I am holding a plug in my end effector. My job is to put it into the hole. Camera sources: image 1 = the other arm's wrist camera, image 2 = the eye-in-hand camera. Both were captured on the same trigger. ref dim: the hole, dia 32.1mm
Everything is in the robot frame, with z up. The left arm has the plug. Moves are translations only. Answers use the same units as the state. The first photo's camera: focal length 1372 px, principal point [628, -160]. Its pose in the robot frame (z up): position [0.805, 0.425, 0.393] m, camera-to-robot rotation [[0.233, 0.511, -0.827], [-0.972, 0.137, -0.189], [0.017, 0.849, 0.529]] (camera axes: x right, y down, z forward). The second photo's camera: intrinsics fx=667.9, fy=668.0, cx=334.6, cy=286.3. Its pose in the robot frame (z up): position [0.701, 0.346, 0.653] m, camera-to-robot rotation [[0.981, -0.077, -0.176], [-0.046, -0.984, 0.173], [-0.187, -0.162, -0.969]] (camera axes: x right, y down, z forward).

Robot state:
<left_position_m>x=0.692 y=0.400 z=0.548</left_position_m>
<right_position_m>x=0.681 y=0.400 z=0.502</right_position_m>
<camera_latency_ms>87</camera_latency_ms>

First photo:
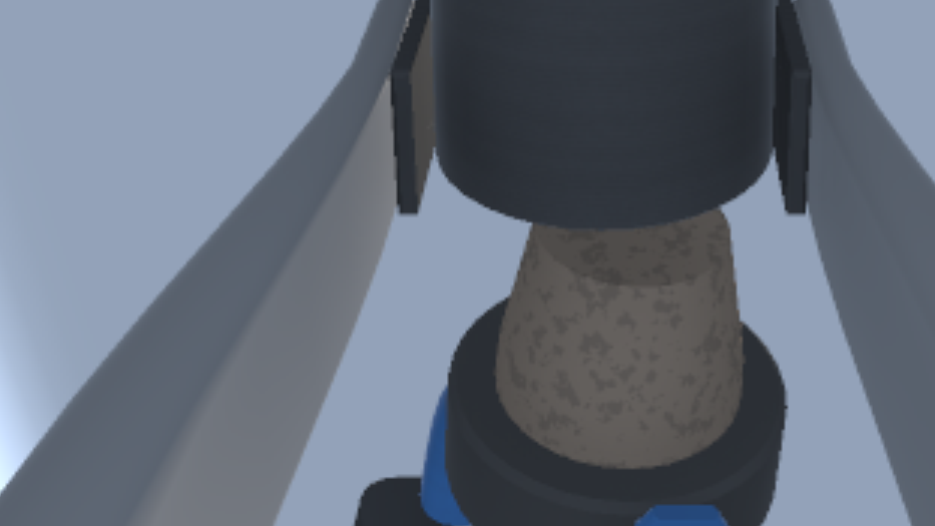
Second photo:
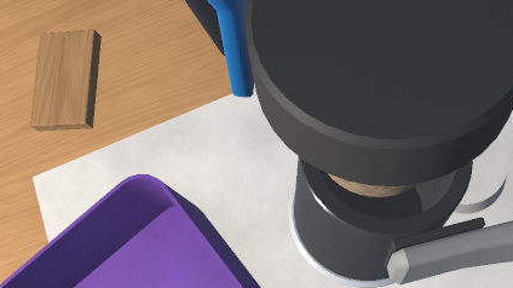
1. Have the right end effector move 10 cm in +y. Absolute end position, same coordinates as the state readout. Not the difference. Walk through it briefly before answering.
Now at x=0.681 y=0.400 z=0.502
Move by x=0.000 y=0.100 z=0.000
x: 0.681 + 0.000 = 0.681
y: 0.400 + 0.100 = 0.500
z: 0.502 + 0.000 = 0.502
Final answer: x=0.681 y=0.500 z=0.502
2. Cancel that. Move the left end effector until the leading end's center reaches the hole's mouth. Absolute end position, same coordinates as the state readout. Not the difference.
x=0.693 y=0.403 z=0.533
